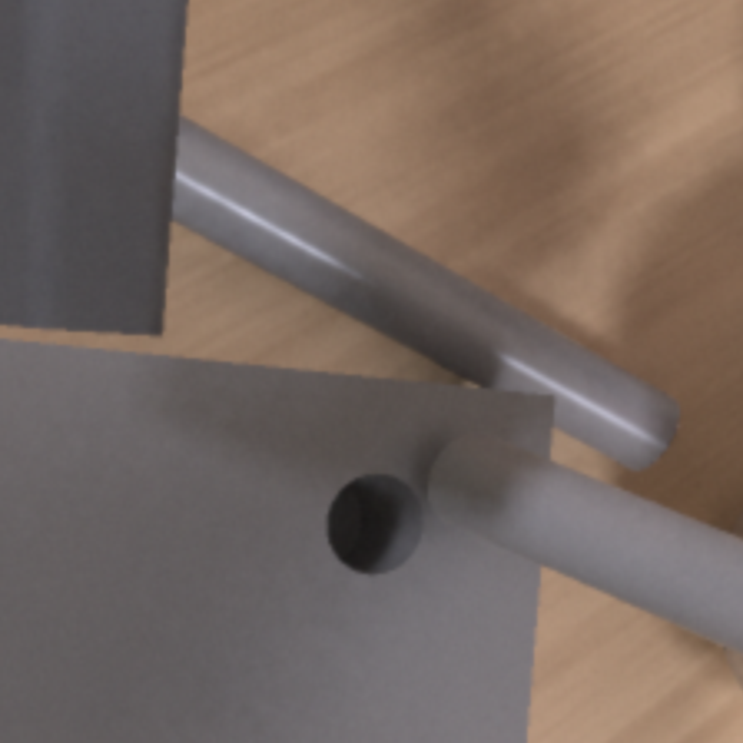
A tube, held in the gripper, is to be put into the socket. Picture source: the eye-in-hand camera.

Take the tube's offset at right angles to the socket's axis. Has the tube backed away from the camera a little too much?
Yes
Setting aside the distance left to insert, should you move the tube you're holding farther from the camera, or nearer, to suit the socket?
Nearer
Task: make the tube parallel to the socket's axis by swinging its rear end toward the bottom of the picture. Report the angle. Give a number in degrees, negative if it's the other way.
-15.7
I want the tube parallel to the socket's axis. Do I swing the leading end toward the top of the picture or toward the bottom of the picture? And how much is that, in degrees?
down, 15.7 degrees
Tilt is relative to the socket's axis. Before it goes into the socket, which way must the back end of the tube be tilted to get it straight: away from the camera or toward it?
The back end must be tilted 15.6° toward the camera.
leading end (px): [467, 477]
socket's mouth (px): [375, 524]
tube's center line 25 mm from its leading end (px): [716, 585]
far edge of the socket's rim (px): [423, 525]
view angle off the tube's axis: 44.6 degrees
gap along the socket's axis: 1.5 mm
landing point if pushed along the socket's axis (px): [457, 477]
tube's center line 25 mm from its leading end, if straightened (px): [651, 480]
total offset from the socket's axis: 7.0 mm
